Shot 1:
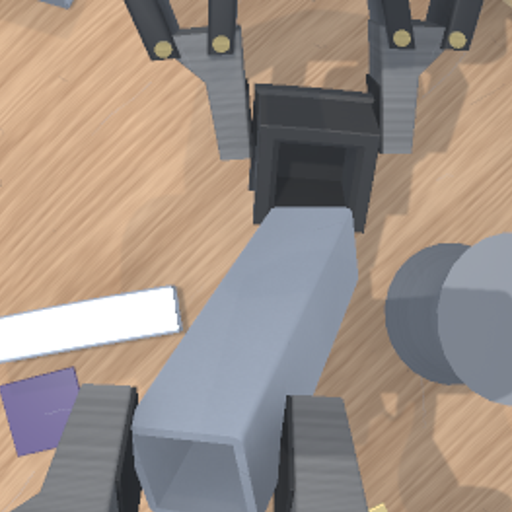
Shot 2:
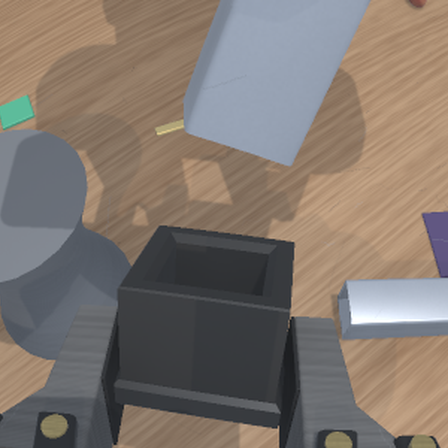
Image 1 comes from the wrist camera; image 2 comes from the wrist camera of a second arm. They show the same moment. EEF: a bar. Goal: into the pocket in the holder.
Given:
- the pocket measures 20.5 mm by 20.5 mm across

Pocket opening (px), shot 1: [315, 181]
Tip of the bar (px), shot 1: [314, 245]
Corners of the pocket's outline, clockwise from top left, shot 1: [279, 144], [358, 151], [347, 216], [273, 210]
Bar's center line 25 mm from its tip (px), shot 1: [287, 297]
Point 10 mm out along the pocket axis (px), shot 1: [317, 200]
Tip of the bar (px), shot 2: [234, 129]
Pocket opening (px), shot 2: [215, 260]
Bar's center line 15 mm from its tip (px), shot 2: [265, 57]
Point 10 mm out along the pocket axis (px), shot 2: [219, 214]
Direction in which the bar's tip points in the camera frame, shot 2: [-0.32, 0.69, 0.65]
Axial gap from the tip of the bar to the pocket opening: 26.3 mm
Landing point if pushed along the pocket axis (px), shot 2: [224, 255]
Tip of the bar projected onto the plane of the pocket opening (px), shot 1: [308, 191]
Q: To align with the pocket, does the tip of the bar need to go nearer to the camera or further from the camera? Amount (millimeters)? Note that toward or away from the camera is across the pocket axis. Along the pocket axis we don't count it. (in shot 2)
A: 3.0 mm nearer
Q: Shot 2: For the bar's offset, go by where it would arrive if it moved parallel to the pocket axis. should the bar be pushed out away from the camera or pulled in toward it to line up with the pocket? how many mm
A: pulled in toward the camera, 3.0 mm
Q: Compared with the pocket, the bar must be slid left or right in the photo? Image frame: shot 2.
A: Left
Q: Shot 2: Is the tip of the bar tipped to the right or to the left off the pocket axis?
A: Left
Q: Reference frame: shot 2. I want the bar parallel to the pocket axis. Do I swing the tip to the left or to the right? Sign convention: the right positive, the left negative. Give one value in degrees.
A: 17
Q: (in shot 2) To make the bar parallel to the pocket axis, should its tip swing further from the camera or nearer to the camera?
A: Nearer
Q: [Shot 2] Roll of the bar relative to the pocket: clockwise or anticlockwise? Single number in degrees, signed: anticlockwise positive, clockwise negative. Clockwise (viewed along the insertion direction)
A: 14
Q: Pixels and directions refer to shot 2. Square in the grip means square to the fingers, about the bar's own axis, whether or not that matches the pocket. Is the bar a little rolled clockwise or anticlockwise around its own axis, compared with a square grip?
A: Anticlockwise
